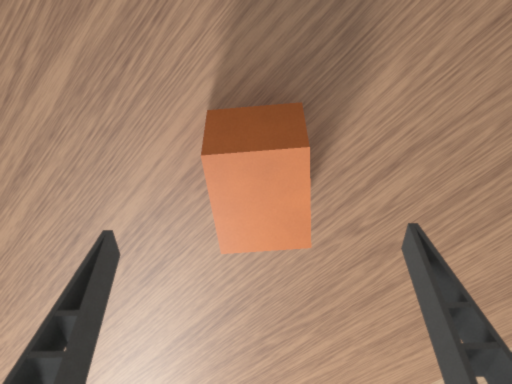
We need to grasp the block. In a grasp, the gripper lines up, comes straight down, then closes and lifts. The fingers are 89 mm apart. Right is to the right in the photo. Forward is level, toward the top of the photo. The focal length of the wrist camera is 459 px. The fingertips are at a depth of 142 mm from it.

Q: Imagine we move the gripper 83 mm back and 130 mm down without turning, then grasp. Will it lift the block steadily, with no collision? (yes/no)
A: yes

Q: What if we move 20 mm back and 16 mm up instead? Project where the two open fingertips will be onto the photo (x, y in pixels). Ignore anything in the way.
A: [118, 325] and [403, 319]

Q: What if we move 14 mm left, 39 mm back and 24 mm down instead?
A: [112, 265] and [333, 260]

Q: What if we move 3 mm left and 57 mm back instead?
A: [137, 342] and [365, 338]

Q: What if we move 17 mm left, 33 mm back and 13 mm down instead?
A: [96, 276] and [331, 271]

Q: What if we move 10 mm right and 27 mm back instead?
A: [160, 294] and [417, 289]

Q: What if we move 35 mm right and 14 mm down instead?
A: [230, 211] and [498, 204]

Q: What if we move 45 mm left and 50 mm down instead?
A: [29, 149] and [256, 144]
